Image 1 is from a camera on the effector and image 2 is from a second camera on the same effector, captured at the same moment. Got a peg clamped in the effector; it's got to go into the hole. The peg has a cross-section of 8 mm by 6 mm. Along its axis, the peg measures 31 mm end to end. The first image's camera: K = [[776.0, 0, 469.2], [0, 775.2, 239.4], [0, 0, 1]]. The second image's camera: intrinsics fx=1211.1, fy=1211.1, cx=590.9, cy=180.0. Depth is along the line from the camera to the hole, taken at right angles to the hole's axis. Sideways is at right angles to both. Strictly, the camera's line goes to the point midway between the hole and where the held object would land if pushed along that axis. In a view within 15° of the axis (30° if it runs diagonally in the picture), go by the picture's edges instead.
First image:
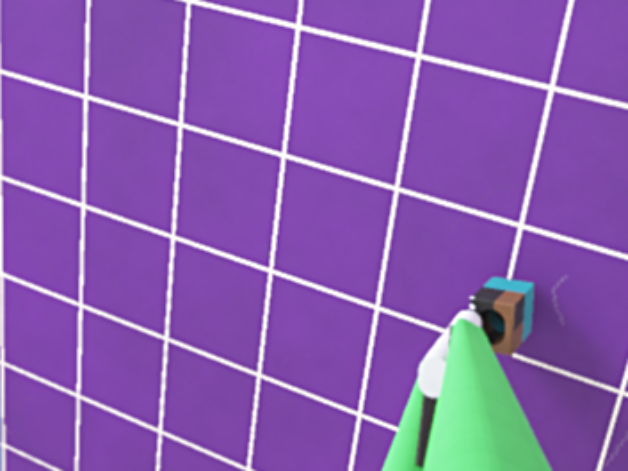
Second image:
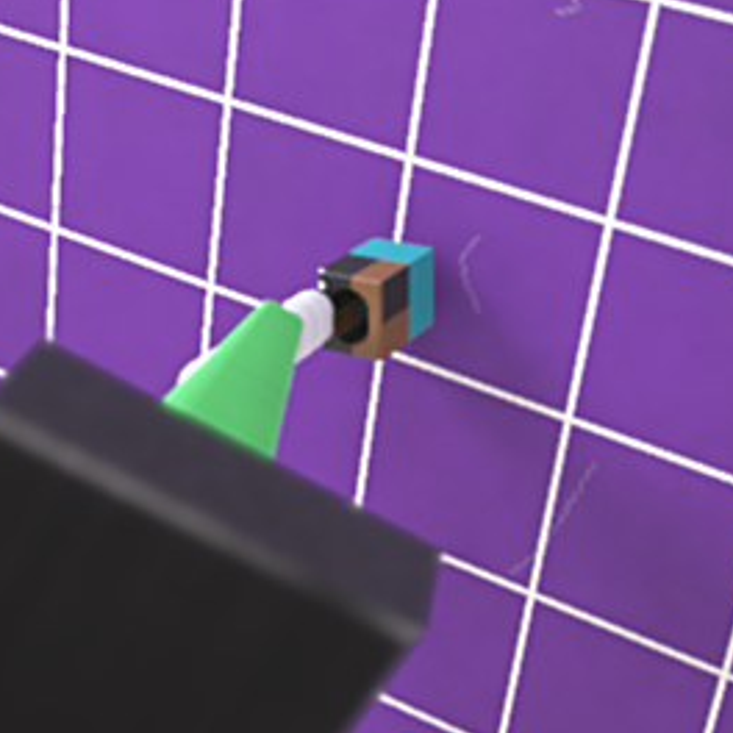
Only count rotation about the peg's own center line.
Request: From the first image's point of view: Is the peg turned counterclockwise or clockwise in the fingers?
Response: Counterclockwise
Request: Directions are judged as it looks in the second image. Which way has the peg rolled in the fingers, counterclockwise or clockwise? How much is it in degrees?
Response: Counterclockwise, 31°
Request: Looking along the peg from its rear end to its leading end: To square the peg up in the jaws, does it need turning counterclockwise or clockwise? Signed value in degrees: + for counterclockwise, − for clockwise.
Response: -31
